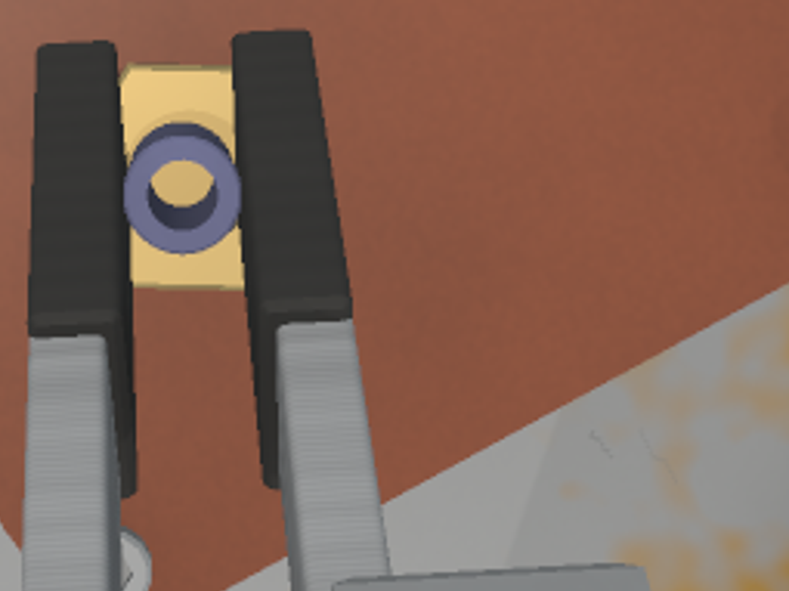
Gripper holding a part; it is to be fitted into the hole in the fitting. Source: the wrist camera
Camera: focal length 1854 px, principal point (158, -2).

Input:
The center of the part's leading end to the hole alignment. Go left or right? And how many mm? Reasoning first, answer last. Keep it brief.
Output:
Leading end at (181, 174), hole at (189, 177)
Gap along the axis ≈ 1.2 mm
Pushed straight in, it lands at (181, 173)
Its miss has a component of 8.0 px left
Scale that way ≈ 13.96 px/mm
Offset = 8.0 / 13.96 = 0.6 mm
So: right, 0.6 mm

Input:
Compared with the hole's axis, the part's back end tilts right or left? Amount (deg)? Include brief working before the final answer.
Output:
Leading end at (181, 174)
10 mm back along its center line: (182, 188)
If it were straight, that would be at (182, 188)
The difference has a component of 0.2 px left
At about 15.25 px/mm, that's 0.2 / 15.25 = 0.0 mm
Its back end leans asin(0.0 / 10) = 0° that way
So: 0°
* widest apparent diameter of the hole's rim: 135 px
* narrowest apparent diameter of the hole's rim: 134 px
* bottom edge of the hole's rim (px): (189, 245)
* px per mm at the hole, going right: 14.0
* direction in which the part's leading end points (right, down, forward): [0.01, 0.00, 1.00]
